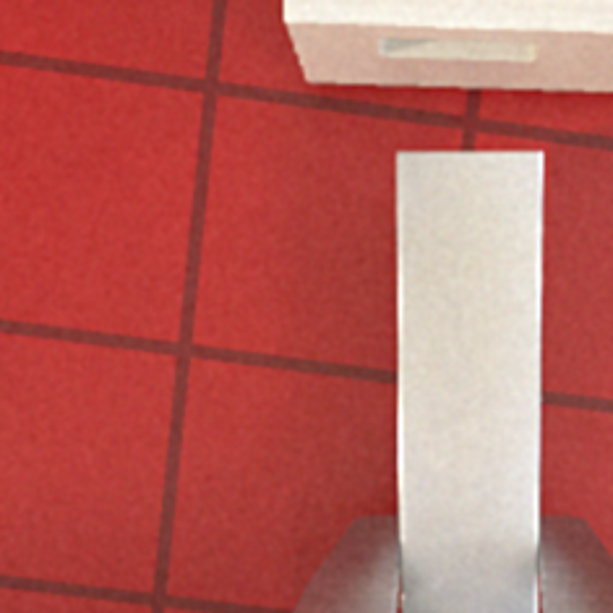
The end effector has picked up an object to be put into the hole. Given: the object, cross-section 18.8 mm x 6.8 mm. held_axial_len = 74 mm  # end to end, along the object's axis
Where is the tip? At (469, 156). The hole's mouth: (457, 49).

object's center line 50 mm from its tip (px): (469, 535)
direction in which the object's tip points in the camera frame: [0.00, -0.99, -0.16]
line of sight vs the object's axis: 81°
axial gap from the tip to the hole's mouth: 12.6 mm
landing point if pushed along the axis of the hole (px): (471, 55)
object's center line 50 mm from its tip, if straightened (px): (461, 537)

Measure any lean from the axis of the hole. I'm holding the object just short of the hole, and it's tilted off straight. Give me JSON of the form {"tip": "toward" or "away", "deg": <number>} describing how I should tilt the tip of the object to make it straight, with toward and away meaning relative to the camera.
{"tip": "away", "deg": 2}

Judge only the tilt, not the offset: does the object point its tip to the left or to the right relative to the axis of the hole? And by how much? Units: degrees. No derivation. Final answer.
left, 1°

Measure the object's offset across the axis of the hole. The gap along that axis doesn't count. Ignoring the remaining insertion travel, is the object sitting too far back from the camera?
Yes.
